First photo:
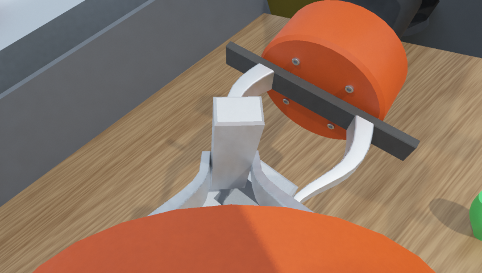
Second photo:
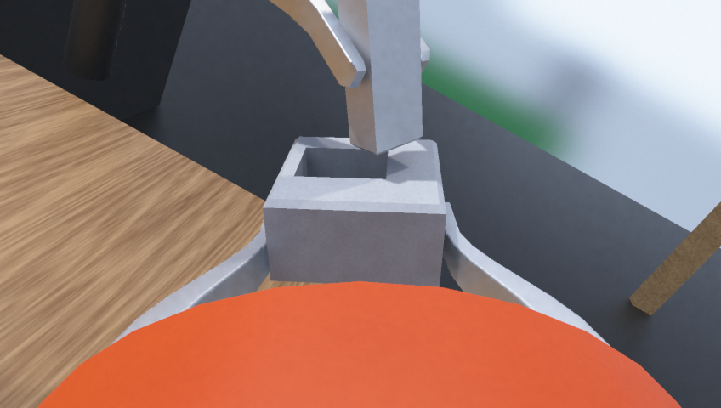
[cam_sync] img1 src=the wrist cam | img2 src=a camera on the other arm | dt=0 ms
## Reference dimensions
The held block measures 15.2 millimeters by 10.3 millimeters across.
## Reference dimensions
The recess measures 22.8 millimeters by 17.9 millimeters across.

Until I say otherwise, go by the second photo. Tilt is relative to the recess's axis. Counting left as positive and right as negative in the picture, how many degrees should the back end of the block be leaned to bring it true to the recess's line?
-4.3°

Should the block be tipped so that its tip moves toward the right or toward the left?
Its tip should move toward the left.

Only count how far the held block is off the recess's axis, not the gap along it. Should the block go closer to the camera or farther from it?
Farther

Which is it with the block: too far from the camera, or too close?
Too close to the camera, 1.5 mm.

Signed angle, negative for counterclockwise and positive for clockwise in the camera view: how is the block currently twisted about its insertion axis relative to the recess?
-43.1°

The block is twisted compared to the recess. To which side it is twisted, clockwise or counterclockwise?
Counterclockwise

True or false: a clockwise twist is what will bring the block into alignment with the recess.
True

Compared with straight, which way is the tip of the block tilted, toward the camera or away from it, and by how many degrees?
Toward the camera, 1.9°

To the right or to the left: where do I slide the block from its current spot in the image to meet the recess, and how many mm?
To the left, 11.1 mm

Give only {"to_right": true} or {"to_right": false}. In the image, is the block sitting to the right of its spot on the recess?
{"to_right": true}

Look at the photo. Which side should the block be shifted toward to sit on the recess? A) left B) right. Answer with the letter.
A
